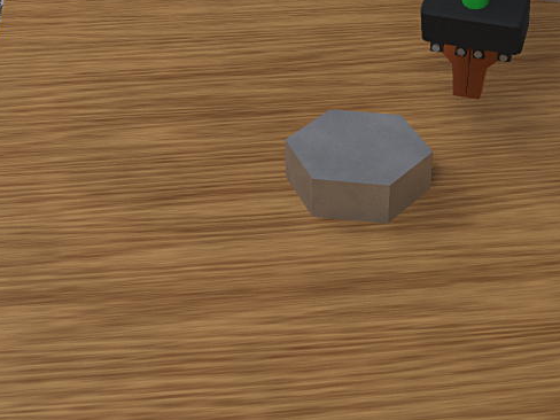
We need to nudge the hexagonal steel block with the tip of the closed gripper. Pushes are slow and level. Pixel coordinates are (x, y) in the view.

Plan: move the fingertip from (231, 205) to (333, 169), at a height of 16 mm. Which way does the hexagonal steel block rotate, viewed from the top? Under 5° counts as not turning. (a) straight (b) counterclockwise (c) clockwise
a
